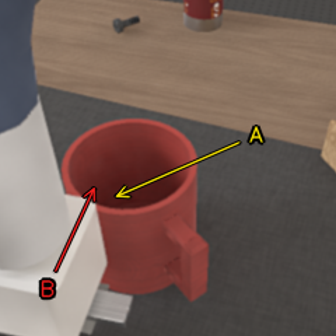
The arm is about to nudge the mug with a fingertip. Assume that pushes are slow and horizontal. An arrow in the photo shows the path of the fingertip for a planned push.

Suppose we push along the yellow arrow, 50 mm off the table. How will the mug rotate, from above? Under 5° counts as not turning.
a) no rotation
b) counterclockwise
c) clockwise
b
